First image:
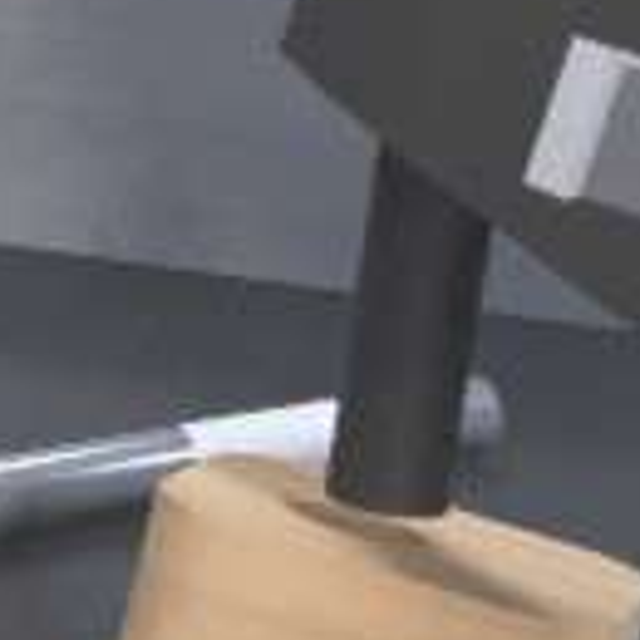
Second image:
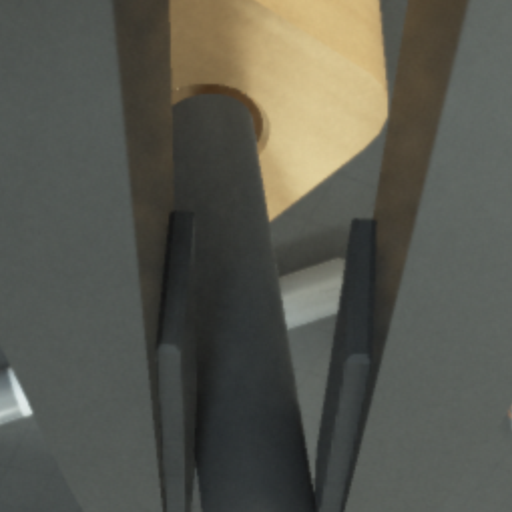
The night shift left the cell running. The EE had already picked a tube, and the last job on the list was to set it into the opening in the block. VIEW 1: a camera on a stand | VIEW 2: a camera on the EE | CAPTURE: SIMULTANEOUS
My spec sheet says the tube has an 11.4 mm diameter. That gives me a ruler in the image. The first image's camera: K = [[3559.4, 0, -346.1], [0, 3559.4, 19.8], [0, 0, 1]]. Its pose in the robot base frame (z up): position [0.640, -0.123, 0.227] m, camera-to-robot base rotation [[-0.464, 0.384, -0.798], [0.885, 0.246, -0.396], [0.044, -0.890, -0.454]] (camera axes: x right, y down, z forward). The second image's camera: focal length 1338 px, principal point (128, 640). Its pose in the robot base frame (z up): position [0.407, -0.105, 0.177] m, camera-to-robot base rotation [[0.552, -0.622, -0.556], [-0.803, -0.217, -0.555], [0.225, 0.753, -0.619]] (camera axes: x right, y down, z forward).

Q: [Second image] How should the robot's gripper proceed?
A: Tilt the tube's rear end 5 deg left, pivoting on its tip. Move the tube 3.7 mm to the far side. Then guide it straight in.
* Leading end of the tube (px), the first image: (385, 500)
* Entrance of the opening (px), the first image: (360, 518)
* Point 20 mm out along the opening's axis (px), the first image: (412, 313)
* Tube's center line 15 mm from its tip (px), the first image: (410, 343)
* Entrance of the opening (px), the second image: (202, 133)
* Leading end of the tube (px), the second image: (203, 130)
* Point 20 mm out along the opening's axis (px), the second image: (206, 275)
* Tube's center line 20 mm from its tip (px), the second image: (224, 276)
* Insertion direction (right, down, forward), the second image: [0.00, -0.93, 0.36]
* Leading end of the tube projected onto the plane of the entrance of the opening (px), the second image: (202, 110)
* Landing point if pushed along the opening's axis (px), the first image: (377, 530)
